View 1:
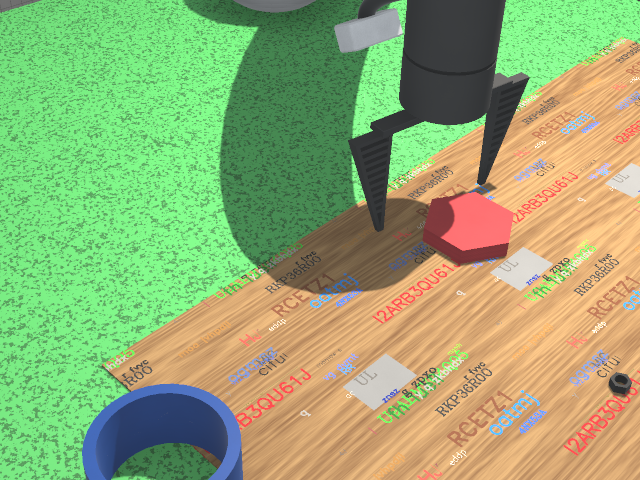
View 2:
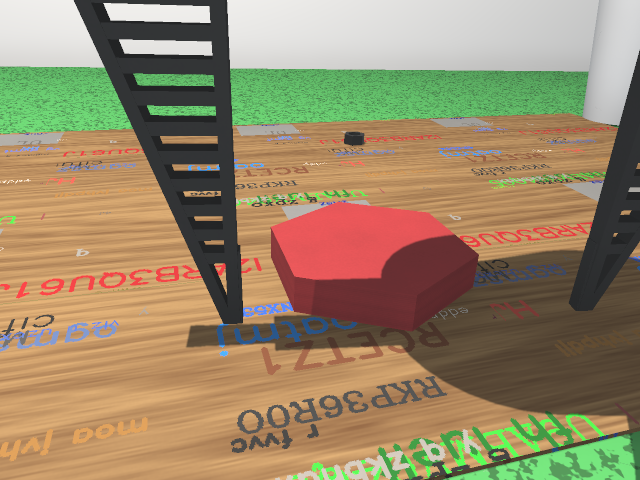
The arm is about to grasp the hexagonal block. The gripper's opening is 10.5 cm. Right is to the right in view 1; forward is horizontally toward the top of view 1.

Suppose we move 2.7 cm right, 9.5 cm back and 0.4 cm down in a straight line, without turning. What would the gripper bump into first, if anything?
The hexagonal block
